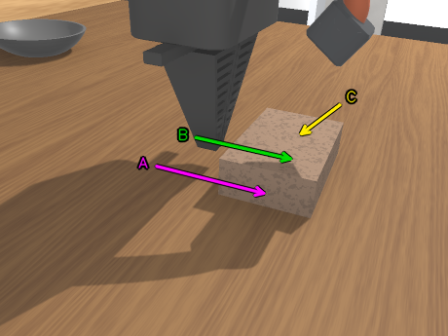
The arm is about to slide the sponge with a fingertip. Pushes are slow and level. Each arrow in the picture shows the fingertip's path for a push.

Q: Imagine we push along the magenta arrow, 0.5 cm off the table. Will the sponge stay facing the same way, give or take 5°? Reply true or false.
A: false
